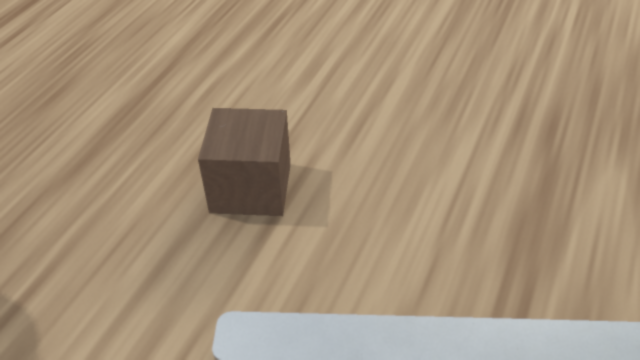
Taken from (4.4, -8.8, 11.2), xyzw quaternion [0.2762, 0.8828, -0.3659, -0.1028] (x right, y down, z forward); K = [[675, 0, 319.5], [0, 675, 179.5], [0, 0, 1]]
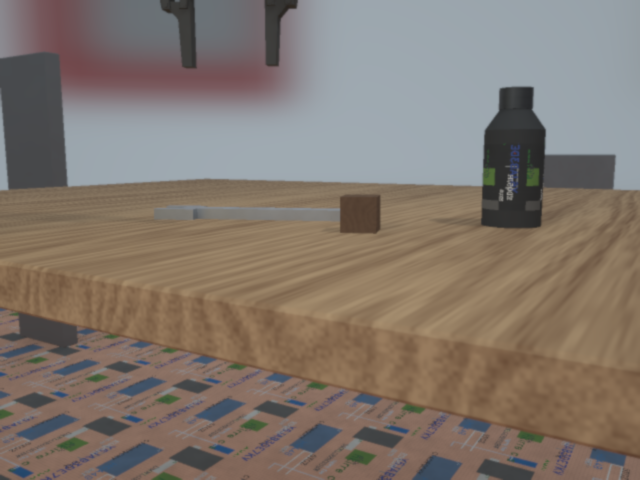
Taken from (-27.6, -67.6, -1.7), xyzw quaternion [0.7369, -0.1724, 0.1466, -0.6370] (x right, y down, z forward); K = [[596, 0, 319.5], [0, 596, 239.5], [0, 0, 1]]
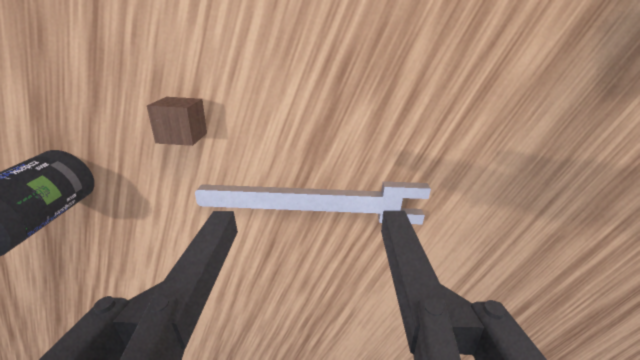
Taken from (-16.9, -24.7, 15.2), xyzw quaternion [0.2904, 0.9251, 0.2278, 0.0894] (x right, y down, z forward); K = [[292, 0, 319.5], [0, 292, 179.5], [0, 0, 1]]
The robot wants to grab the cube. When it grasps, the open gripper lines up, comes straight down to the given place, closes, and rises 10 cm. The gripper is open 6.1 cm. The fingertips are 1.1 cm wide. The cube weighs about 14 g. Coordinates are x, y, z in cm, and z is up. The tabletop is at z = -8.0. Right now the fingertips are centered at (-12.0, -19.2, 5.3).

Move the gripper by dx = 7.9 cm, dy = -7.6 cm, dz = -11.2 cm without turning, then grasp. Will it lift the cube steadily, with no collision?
Yes
